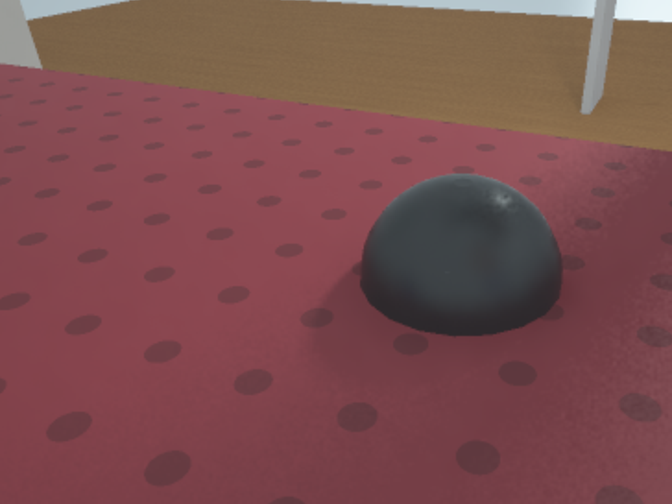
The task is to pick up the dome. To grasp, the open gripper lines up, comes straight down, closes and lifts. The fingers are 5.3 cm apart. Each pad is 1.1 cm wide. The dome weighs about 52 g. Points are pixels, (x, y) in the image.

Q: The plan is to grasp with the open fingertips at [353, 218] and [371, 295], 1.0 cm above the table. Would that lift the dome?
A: No
